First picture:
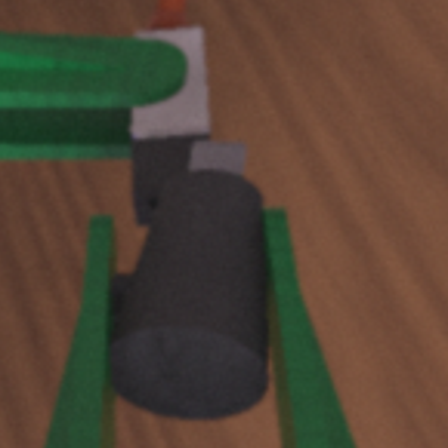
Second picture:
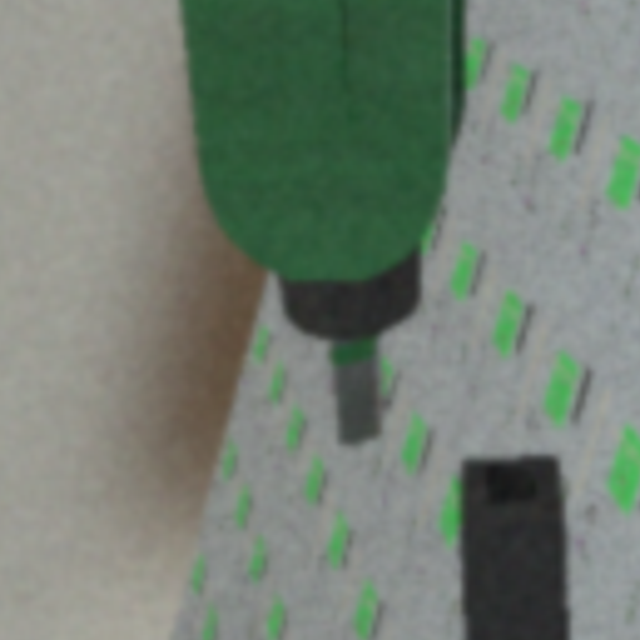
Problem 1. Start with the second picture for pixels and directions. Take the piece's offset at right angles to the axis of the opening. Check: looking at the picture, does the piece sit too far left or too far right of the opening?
Too far left

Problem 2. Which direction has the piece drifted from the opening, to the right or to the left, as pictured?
It has drifted to the left.

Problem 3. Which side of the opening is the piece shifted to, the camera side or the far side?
The far side, 6 mm.

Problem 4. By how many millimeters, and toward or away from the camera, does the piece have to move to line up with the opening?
6 mm toward the camera.

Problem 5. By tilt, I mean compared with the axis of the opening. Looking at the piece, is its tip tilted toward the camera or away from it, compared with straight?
away

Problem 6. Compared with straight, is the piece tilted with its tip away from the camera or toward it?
It's tilted with its tip away from the camera.

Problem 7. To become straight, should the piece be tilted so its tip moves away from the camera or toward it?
It should be tilted so its tip moves toward the camera.
